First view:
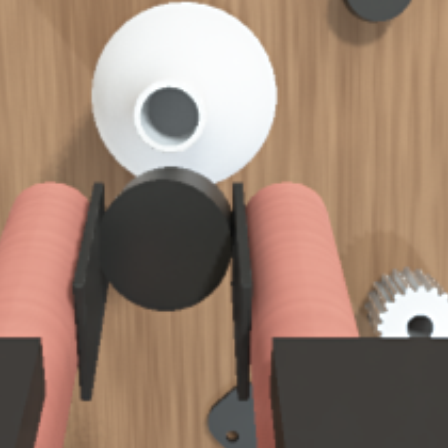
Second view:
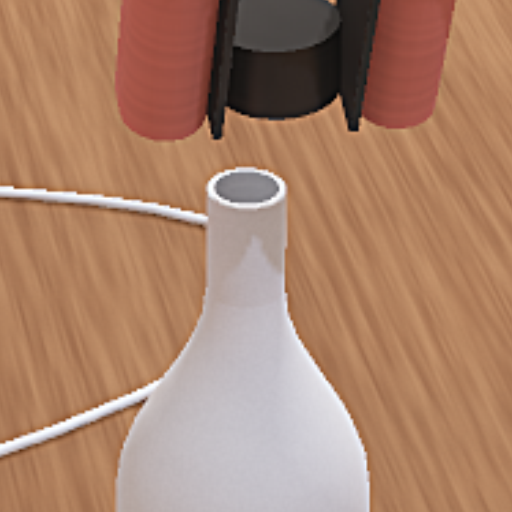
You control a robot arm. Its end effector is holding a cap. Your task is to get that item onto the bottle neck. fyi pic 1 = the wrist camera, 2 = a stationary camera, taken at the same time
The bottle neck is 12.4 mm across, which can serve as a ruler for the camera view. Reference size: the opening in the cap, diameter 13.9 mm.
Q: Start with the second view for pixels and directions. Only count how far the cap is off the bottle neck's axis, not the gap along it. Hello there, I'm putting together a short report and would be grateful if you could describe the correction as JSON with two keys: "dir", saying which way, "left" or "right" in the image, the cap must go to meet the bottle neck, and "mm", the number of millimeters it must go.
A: {"dir": "left", "mm": 4.5}

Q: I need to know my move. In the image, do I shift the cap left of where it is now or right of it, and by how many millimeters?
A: Left of it, 4.5 mm

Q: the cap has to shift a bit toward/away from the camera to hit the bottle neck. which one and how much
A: away, 13.9 mm

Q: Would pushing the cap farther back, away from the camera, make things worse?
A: No

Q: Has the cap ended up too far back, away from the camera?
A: No
